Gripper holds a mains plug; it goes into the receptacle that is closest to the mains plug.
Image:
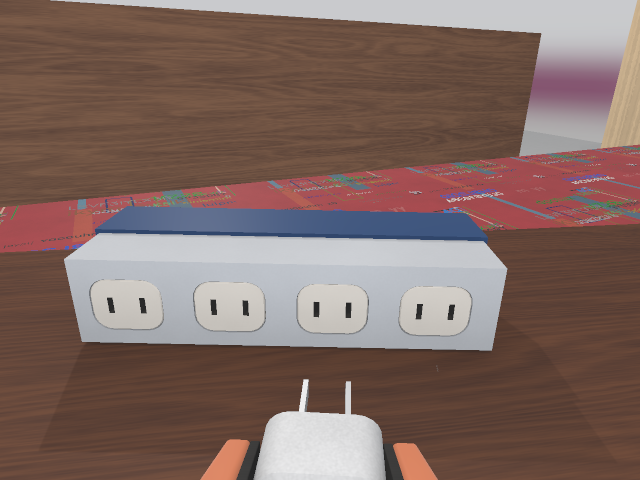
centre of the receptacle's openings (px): [332, 309]
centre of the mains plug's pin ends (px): [327, 388]
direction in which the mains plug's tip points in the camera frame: [0.05, -0.34, 0.94]
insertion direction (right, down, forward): [0.01, -0.37, 0.93]
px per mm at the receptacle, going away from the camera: 2.2
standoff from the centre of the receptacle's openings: 44.9 mm
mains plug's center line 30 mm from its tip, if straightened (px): [326, 473]
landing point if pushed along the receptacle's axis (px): [327, 310]
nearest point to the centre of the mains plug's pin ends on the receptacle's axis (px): [333, 386]

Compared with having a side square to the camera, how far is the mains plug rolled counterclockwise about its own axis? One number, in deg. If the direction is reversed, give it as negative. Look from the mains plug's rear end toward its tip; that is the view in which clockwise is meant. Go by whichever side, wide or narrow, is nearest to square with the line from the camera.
2.1

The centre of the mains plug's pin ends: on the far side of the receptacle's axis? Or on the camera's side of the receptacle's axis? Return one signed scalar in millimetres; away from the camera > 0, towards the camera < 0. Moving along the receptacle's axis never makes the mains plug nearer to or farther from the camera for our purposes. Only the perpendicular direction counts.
0.5

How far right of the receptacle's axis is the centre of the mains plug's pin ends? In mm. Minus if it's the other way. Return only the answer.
-1.9

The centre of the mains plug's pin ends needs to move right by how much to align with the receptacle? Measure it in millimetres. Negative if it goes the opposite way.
1.9

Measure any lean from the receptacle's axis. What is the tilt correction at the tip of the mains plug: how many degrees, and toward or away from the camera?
1.6° toward the camera

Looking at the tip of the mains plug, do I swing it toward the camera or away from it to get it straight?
Toward
